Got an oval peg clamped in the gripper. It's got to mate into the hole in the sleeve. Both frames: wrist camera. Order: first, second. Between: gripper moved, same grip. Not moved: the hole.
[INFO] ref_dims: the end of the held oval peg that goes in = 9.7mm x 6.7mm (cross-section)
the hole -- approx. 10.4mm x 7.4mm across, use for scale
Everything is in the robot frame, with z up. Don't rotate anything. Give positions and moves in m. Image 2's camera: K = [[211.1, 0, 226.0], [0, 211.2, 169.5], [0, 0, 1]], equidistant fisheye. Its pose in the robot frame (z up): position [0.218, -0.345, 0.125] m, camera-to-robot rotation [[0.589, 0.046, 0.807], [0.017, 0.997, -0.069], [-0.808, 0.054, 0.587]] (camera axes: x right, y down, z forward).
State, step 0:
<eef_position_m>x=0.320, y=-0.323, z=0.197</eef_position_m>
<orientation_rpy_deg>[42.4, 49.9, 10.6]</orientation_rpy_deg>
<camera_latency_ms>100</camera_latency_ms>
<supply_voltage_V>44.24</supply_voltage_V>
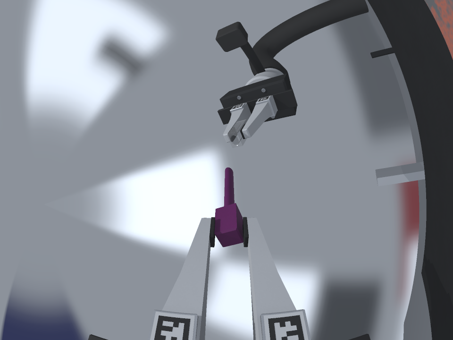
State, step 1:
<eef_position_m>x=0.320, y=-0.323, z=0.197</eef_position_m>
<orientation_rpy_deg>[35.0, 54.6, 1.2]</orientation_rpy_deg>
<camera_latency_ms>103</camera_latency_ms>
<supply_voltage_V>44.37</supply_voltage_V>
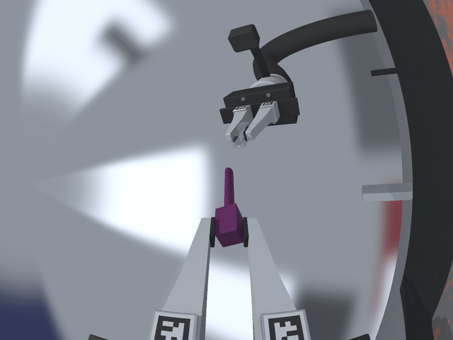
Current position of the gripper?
x=0.320, y=-0.323, z=0.197
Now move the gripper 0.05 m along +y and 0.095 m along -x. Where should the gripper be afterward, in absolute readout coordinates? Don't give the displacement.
x=0.225, y=-0.273, z=0.197
